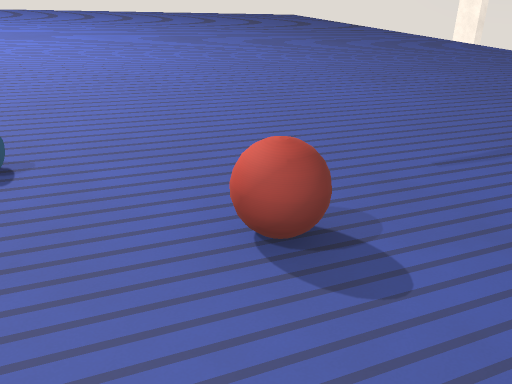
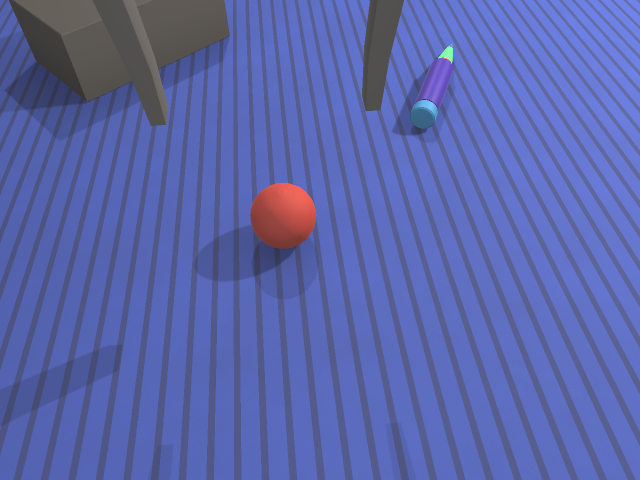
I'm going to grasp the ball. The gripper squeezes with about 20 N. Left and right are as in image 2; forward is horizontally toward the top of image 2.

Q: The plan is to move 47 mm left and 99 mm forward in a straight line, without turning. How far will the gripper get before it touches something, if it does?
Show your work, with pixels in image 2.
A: Path of the gripper's tip: [266, 109] to [192, 4]
Height above the table: 100 mm to 100 mm
Nothing is in the way.
Answer: All the way
